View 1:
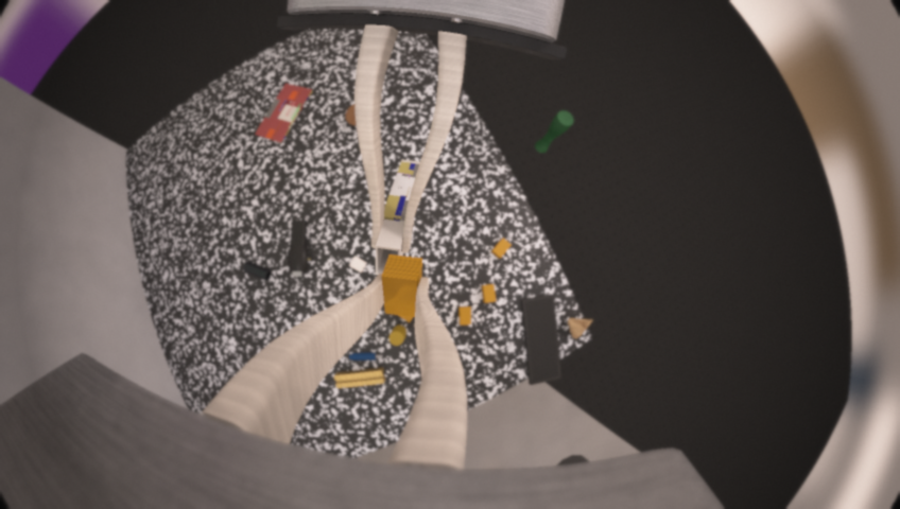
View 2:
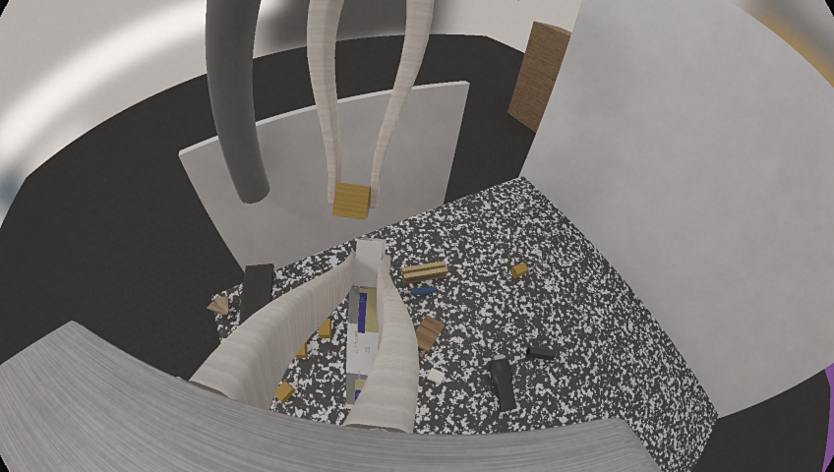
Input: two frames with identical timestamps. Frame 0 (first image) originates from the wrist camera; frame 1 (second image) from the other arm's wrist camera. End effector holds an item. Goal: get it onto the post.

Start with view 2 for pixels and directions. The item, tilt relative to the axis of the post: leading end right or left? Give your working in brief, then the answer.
Leading end at (351, 216)
10 mm back along its center line: (354, 197)
If it were straight, that would be at (353, 197)
The difference has a component of 0.8 px right
At about 1.9 px/mm, that's 0.8 / 1.9 = 0.4 mm
Its back end leans asin(0.4 / 10) = 2° that way, so its leading end points left
Final answer: left

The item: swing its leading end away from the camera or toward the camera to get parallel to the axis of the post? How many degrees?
4 degrees toward

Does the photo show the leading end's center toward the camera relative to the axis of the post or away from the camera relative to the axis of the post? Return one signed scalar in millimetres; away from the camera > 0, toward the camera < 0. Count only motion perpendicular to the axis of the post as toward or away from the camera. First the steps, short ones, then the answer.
View 2: leading end at (351, 216), post at (372, 239)
View 1: leading end at (406, 275), post at (387, 262)
Let g be the gap along the axis, d the offset away from view 2's camera, and s the offset to the right in view 2
s ≈ -12.3 mm
In view 2 it looks 11.1 mm out along the axis: 1.0 g + 0.06 d = 11.1
In view 1 it looks 3.9 mm out along the axis: 0.72 g + 0.66 d + 0.21 s = 3.9
Solving: g = 11.2 mm, d = -2.4 mm
Final answer: -2.4

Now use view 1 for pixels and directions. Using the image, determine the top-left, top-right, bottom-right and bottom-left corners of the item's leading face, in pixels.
(389, 253), (422, 257), (421, 294), (391, 291)

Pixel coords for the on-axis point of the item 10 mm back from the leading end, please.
(402, 288)

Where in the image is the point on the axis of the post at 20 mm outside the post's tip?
(380, 290)

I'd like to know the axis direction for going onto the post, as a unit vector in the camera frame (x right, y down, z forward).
[0.04, -0.68, 0.73]

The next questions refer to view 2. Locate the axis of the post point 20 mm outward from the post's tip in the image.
(376, 202)

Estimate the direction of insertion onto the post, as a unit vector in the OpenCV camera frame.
[-0.10, 0.99, 0.04]

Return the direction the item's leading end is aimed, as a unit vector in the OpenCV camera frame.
[-0.15, 0.98, 0.11]

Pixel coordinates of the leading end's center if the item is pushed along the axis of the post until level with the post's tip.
(349, 237)

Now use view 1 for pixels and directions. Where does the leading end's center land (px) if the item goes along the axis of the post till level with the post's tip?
(409, 260)

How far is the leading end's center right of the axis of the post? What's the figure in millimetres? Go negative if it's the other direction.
11.3

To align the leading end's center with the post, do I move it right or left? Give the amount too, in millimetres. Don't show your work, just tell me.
11.3 mm left
